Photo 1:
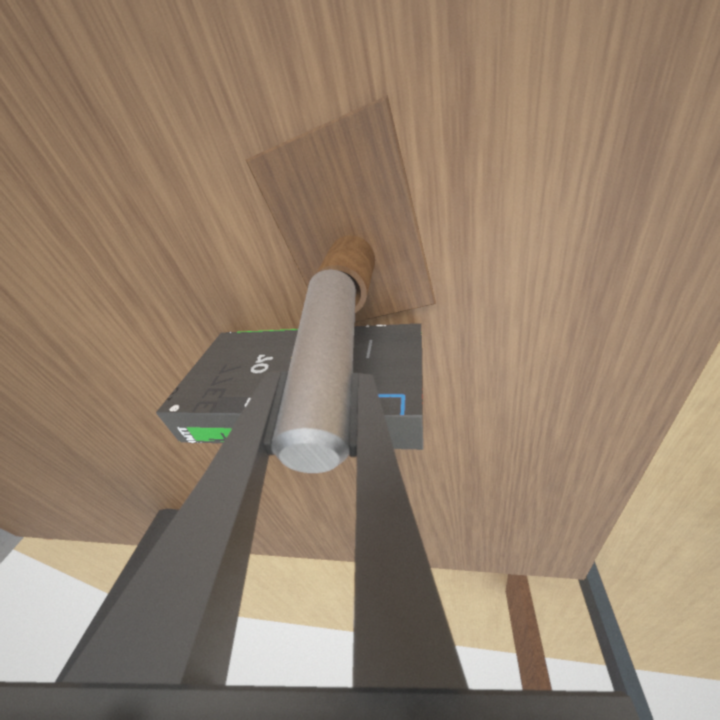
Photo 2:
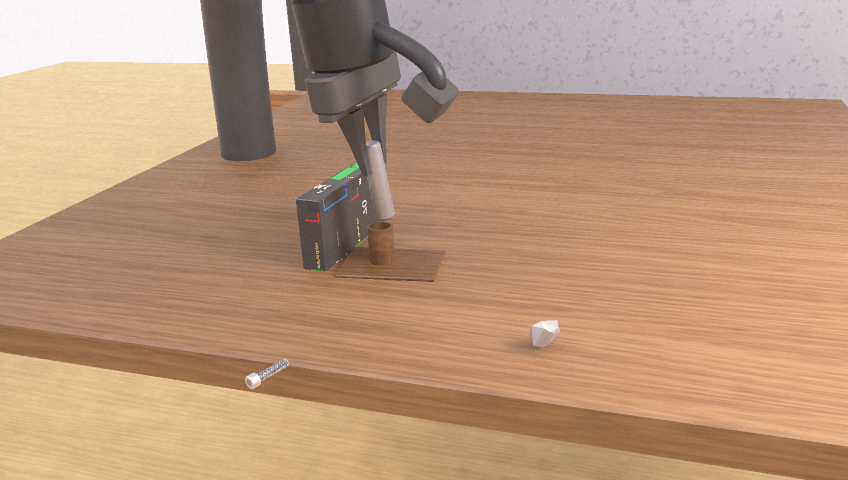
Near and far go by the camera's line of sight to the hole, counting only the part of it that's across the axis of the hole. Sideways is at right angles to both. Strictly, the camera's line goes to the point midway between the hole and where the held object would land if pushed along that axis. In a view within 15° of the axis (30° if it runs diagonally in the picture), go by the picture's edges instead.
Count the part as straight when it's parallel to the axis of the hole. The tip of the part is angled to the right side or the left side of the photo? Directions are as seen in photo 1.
It is angled to the left side.
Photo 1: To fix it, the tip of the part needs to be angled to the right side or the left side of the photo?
It needs to be angled to the right side.
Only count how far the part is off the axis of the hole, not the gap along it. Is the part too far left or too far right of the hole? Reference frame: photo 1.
left
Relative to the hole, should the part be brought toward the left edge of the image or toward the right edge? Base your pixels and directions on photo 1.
It should be brought toward the right edge.
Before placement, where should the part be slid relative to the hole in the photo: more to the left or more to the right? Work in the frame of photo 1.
It should be slid more to the right.
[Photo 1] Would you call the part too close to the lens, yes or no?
Yes
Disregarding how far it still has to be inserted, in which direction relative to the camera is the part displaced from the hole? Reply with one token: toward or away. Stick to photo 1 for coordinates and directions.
toward
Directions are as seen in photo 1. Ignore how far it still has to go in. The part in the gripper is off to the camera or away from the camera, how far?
To the camera, 5.7 mm.
